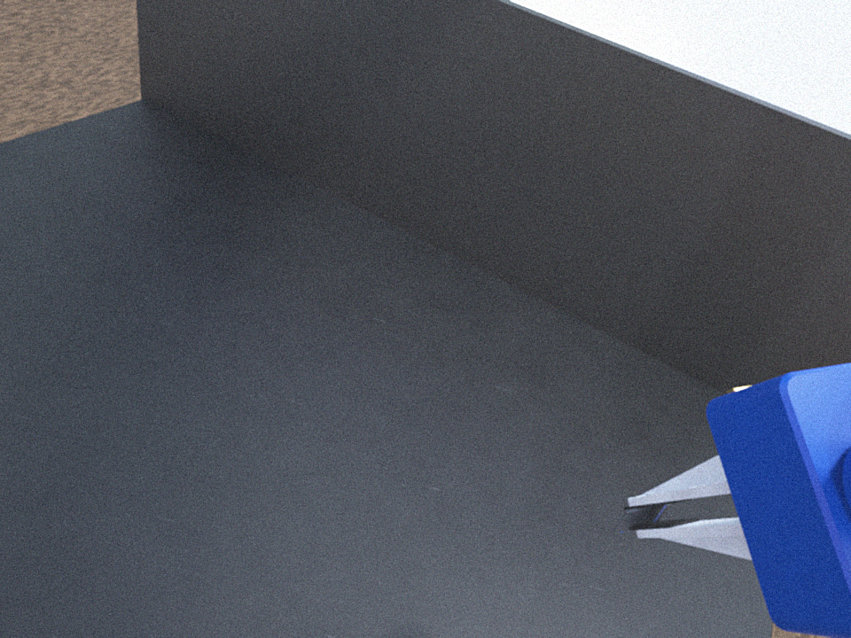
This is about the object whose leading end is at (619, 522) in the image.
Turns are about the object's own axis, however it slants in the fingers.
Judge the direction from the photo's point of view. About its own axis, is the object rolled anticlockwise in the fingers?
yes

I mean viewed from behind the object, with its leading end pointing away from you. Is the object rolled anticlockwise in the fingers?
no

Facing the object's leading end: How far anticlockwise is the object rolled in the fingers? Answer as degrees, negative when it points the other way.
28

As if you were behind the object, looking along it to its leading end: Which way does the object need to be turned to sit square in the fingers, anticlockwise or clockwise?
anticlockwise
